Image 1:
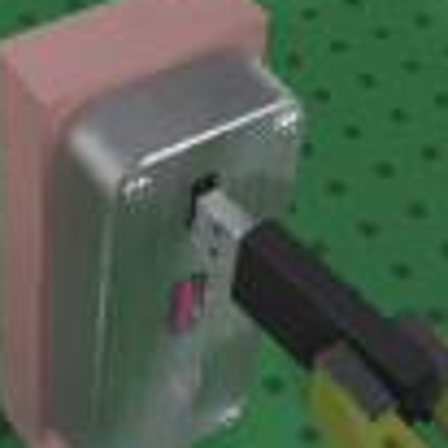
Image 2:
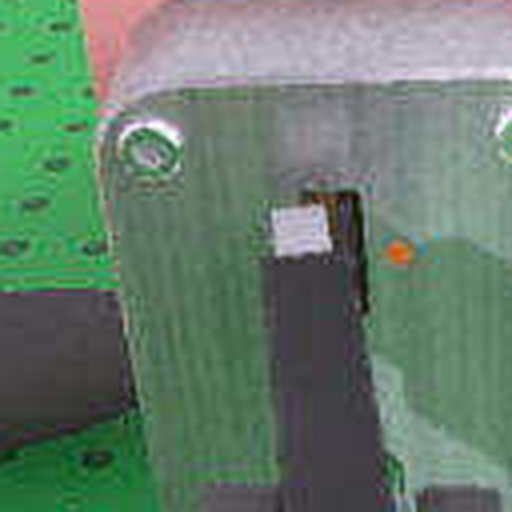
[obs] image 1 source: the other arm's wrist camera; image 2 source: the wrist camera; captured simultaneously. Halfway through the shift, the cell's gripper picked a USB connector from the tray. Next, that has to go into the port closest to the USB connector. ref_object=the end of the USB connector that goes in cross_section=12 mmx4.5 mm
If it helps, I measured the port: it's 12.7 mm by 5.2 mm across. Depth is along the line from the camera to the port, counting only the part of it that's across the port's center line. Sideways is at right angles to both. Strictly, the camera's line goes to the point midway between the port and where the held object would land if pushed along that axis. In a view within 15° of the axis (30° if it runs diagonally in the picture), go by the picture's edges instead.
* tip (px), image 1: [203, 215]
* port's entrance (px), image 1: [201, 200]
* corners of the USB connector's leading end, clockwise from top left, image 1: [196, 198], [216, 186], [208, 231], [190, 243]
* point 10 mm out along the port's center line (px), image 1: [233, 237]
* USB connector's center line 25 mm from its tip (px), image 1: [301, 305]
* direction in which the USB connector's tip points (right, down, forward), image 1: [-0.63, -0.58, 0.52]
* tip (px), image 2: [304, 268]
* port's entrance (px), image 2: [337, 255]
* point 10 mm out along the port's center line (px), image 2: [331, 317]
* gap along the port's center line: 4.0 mm
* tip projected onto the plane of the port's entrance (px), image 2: [307, 243]
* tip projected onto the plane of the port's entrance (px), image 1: [190, 200]
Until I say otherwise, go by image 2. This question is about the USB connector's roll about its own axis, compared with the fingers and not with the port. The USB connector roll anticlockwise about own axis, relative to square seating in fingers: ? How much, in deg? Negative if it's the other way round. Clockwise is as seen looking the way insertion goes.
3
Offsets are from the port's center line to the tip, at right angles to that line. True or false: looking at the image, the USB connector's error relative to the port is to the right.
False
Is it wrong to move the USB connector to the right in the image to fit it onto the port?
No
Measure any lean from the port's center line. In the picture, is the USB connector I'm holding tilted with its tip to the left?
Yes
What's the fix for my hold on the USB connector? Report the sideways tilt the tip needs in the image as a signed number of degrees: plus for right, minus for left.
8°
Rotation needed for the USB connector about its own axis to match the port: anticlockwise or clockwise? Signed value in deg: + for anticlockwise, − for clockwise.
0
